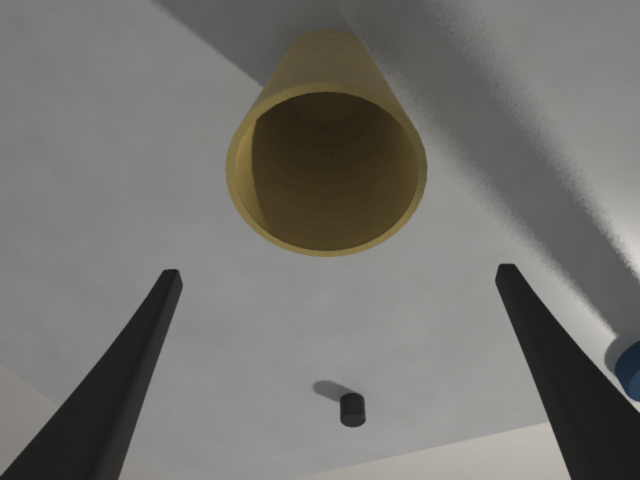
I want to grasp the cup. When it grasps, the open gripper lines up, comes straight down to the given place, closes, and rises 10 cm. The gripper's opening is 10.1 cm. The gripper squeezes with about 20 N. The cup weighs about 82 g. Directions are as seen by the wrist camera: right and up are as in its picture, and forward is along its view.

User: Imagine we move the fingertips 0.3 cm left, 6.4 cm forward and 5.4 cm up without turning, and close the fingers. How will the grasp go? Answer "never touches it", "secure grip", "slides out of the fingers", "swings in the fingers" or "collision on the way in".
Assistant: secure grip

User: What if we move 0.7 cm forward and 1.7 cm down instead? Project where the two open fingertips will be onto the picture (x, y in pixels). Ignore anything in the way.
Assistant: [186, 327] and [489, 324]

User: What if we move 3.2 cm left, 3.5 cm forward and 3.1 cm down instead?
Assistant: [125, 348] and [382, 345]
